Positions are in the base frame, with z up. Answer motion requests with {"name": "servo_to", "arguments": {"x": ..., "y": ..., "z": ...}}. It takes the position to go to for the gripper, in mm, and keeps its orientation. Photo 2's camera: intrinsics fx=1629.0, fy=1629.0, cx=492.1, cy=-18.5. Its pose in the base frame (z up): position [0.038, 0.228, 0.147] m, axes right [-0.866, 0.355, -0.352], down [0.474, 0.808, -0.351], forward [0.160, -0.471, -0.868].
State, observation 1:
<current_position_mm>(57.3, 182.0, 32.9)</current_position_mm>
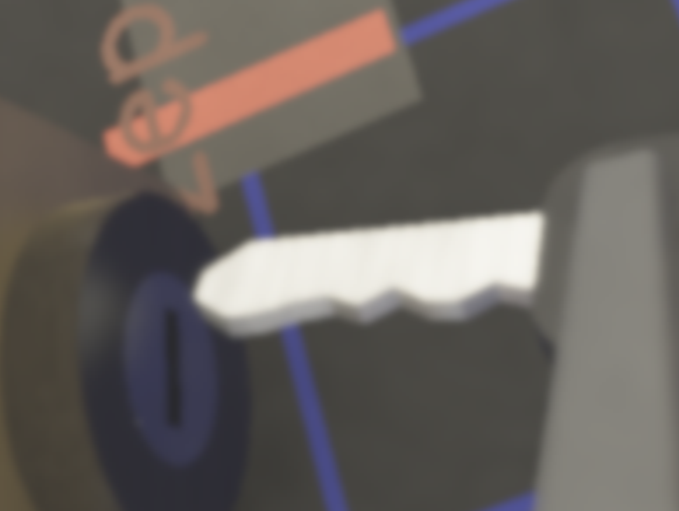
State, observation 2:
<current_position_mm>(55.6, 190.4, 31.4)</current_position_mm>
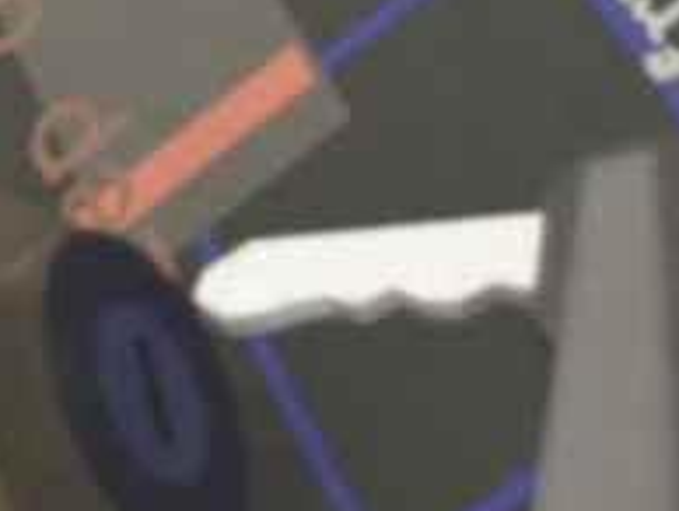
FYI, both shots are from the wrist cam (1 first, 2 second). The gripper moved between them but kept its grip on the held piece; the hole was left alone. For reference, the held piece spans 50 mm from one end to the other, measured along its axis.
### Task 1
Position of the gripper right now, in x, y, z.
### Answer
(55.6, 190.4, 31.4)
